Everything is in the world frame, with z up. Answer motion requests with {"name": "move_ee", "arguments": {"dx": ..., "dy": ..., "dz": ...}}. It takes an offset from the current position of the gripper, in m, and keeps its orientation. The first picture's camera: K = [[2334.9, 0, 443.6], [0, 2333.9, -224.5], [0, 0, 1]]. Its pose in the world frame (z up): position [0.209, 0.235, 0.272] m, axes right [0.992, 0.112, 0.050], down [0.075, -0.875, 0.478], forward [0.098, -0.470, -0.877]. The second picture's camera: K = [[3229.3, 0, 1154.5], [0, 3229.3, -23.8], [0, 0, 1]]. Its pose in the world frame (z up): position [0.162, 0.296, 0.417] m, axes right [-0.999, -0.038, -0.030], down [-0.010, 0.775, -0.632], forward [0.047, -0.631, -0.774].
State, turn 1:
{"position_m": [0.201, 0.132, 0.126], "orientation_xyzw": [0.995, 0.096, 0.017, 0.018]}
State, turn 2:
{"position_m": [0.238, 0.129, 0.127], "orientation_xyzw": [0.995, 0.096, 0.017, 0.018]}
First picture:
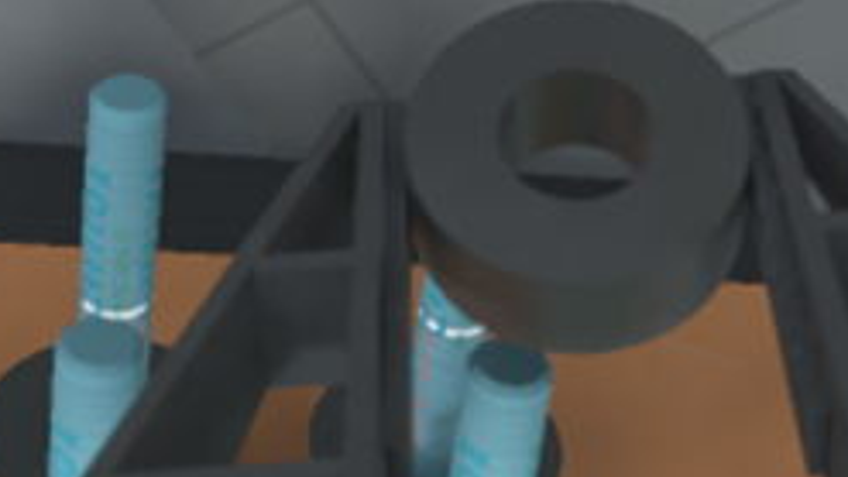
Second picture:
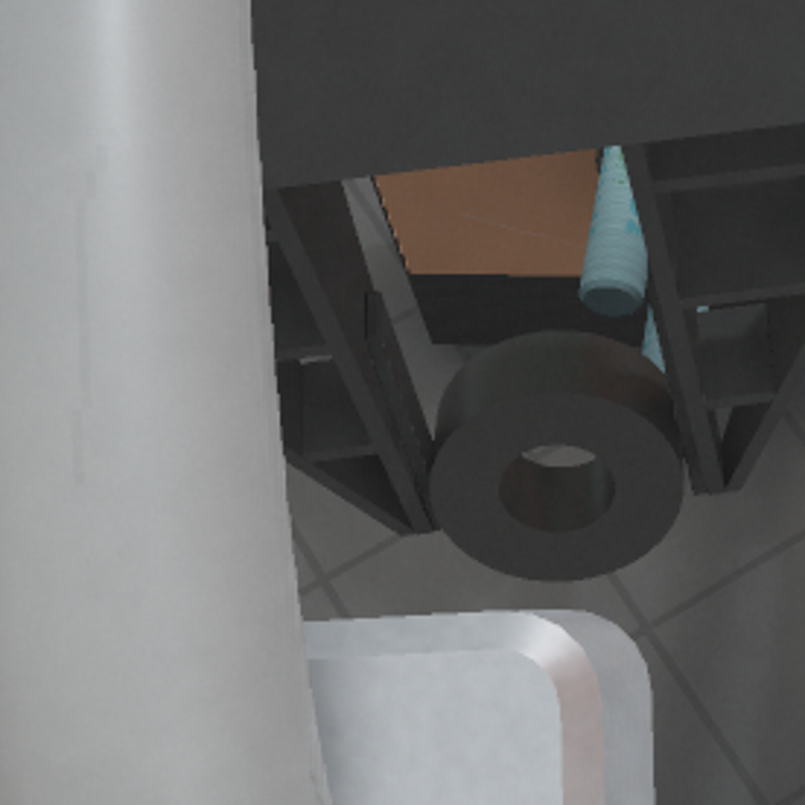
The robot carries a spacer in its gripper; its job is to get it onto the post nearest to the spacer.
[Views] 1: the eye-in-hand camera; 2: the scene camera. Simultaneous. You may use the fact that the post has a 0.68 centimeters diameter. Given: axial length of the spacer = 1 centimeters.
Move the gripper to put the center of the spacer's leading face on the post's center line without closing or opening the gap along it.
{"name": "move_ee", "arguments": {"dx": -0.003, "dy": 0.000, "dz": 0.001}}
